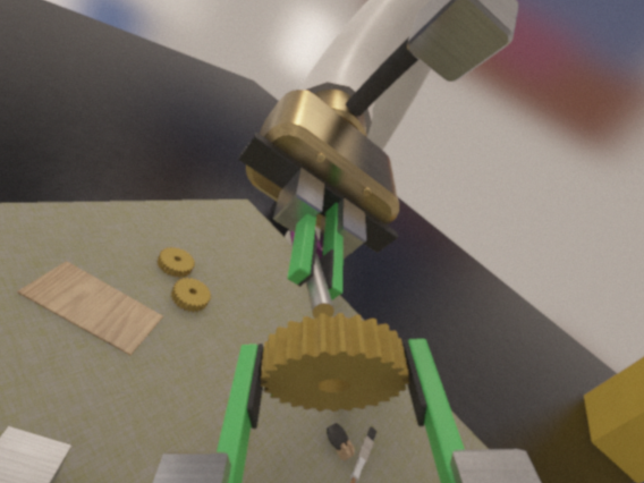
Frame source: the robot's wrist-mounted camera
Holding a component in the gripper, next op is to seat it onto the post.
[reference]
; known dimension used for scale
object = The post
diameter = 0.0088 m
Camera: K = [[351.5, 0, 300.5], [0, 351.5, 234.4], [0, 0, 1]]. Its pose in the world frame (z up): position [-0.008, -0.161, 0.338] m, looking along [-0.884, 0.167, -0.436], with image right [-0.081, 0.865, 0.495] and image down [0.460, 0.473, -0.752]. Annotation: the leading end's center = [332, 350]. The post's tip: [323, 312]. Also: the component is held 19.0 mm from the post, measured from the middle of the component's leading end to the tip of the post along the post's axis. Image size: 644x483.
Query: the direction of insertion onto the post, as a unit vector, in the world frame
[-0.98, -0.14, -0.13]
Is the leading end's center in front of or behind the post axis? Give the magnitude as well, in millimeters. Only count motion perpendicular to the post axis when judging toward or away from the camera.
Behind, 1.6 mm
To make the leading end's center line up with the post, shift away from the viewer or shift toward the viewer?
Toward
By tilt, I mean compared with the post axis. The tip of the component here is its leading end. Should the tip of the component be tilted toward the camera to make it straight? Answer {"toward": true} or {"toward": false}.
{"toward": false}
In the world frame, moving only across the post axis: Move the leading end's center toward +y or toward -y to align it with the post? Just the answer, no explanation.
-y
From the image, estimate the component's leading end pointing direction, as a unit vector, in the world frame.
[-0.95, -0.20, 0.23]
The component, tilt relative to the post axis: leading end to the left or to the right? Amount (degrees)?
Right, 11°
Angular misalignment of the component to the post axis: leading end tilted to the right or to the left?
Right
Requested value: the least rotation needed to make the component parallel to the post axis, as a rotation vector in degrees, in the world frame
[3, -20, -4]
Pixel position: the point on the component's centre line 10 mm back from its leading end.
[333, 379]
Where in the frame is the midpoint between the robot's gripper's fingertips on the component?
[332, 351]
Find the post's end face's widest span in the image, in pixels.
22 px
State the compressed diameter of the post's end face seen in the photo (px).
18 px
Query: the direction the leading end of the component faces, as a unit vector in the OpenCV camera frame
[0.01, -0.71, 0.71]
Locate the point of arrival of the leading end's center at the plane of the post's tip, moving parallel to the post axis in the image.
[323, 315]
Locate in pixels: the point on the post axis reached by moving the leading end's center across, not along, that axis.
[332, 346]
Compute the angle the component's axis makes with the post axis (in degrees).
21°
